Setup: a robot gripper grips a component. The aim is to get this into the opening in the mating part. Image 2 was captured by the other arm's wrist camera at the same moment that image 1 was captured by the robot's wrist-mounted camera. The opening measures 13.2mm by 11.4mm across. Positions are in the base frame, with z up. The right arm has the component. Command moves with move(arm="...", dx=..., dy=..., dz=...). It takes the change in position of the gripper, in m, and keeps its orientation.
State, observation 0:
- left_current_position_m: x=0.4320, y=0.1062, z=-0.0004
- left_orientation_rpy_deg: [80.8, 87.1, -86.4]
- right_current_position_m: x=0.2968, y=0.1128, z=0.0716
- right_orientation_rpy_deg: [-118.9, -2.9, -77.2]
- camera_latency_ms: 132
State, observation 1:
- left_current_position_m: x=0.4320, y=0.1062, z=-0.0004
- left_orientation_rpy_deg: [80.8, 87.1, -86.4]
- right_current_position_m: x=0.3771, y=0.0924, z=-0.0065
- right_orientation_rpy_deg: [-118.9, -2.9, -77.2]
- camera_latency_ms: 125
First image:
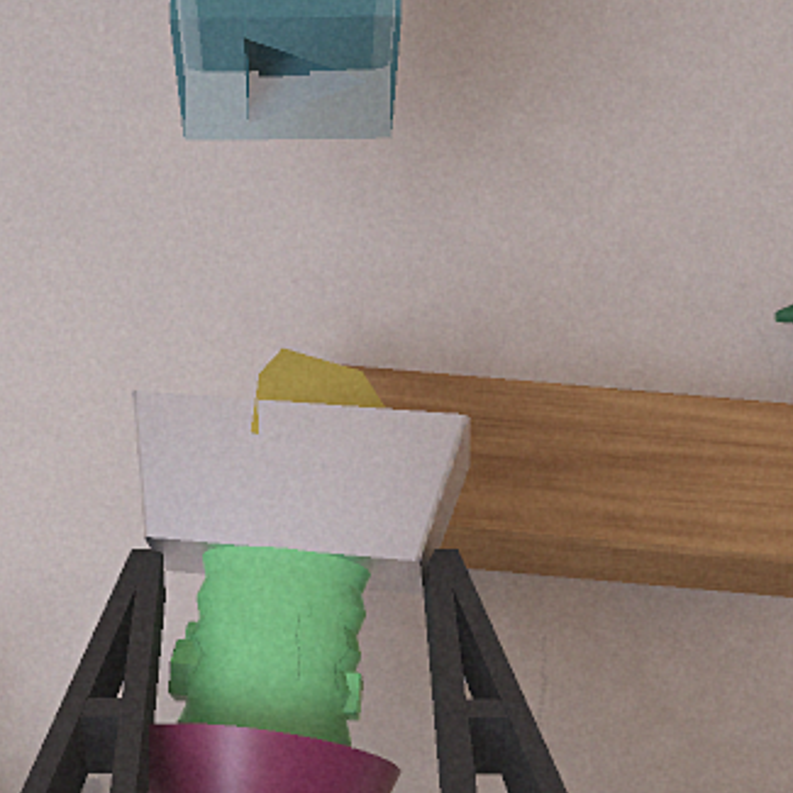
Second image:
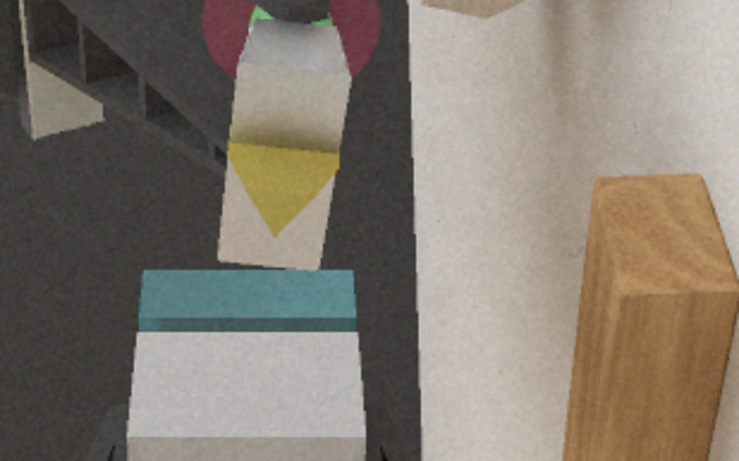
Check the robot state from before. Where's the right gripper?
x=0.3771, y=0.0924, z=-0.0065
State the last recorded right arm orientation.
[-118.9, -2.9, -77.2]
